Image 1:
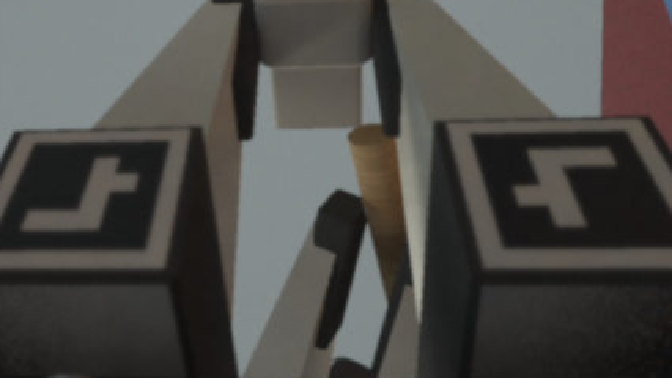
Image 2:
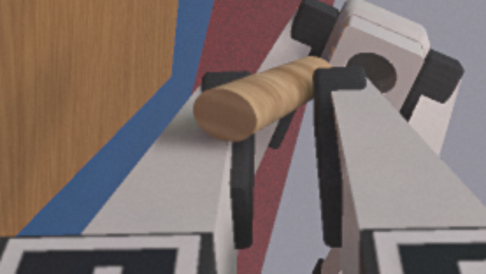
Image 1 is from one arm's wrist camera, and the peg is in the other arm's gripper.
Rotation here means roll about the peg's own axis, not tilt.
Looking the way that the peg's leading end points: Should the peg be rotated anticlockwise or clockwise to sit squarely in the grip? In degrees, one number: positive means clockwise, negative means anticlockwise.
-20
